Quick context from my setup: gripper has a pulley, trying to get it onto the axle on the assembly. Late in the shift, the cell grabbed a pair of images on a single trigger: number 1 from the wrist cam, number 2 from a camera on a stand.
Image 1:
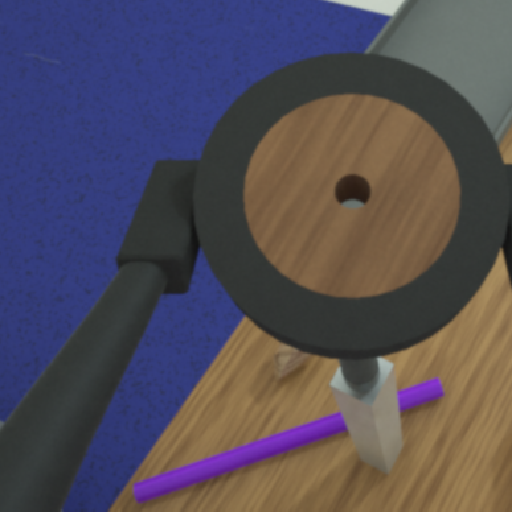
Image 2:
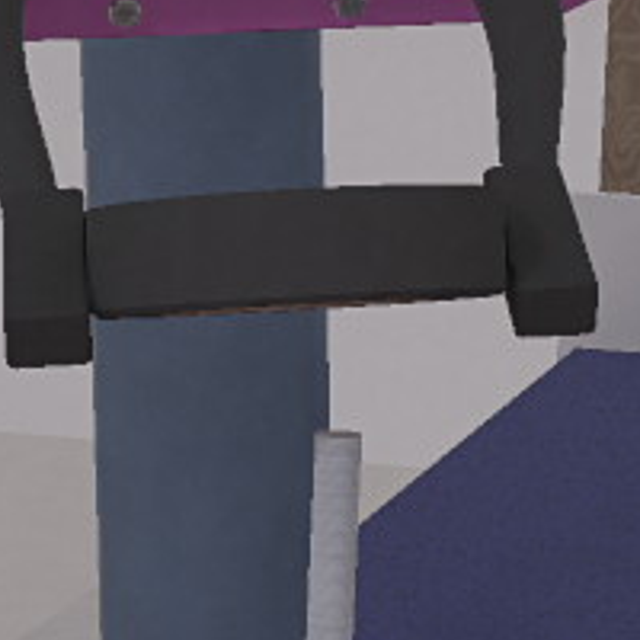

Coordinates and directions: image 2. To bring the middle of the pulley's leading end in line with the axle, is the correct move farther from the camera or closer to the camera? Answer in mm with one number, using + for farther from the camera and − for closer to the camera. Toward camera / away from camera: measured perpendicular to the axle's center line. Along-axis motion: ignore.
0.8
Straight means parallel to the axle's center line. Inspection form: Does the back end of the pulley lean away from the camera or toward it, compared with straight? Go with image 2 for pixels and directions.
The back end leans 9° away from the camera.
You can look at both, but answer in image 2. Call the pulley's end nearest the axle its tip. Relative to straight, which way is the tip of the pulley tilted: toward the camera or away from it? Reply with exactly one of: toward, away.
toward
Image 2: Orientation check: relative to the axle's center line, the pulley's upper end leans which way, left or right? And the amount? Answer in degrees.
6° left
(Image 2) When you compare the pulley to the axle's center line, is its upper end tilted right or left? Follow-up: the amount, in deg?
6° left
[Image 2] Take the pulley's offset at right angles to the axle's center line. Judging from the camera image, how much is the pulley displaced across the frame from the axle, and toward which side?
5.3 mm toward the left
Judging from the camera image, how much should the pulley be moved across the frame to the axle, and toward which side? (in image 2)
5.3 mm toward the right
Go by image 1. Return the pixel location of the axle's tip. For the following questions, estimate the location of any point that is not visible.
(330, 254)
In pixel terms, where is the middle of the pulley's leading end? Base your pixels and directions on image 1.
(352, 215)
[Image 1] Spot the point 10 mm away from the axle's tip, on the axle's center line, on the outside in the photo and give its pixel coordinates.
(325, 231)
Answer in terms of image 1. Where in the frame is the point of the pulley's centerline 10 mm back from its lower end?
(352, 196)
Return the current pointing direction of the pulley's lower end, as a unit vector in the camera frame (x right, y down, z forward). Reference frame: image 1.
[-0.04, 0.32, 0.95]
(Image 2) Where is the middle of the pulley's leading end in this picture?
(300, 307)
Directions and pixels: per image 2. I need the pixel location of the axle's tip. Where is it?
(339, 434)
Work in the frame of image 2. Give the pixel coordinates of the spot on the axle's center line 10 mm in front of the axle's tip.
(342, 351)
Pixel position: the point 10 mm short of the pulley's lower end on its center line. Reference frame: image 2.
(296, 223)
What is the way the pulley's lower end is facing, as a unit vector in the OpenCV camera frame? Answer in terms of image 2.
[0.06, 0.99, -0.09]
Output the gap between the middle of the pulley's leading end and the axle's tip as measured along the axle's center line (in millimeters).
15.3
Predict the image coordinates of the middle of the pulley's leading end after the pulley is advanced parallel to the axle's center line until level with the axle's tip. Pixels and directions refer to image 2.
(294, 433)
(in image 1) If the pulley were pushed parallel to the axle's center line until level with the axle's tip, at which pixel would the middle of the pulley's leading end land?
(358, 252)
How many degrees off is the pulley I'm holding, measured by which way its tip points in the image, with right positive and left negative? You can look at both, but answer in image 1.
-3°
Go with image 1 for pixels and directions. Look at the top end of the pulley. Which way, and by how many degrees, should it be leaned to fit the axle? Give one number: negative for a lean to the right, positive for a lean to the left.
+3°
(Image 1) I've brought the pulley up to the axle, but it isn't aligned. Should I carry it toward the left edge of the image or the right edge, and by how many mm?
The left edge, 5.3 mm
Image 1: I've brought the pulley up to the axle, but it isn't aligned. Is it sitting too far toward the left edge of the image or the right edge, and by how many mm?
The right edge, 5.3 mm
